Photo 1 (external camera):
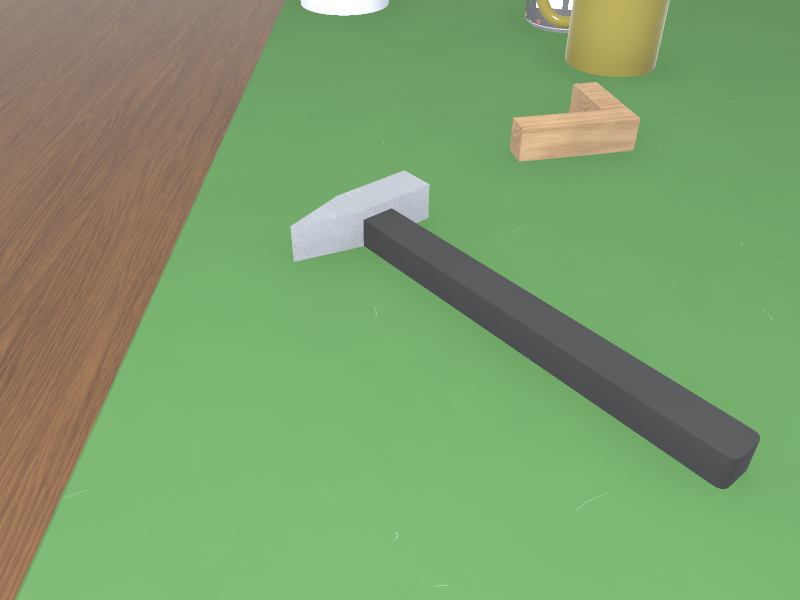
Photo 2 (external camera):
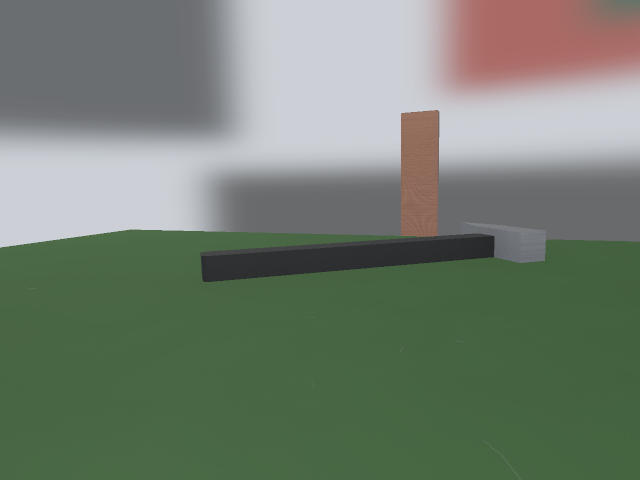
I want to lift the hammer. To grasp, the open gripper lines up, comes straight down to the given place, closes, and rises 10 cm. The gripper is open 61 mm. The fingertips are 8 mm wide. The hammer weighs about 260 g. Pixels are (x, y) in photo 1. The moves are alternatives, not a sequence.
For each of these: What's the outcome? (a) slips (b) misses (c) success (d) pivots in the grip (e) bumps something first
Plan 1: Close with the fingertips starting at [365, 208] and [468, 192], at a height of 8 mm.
e
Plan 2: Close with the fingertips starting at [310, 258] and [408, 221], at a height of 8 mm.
c
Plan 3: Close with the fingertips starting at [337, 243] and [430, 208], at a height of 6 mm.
e
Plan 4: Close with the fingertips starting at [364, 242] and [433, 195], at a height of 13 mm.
c
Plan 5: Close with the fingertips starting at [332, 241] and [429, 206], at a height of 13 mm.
c
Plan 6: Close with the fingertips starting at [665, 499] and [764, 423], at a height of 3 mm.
d
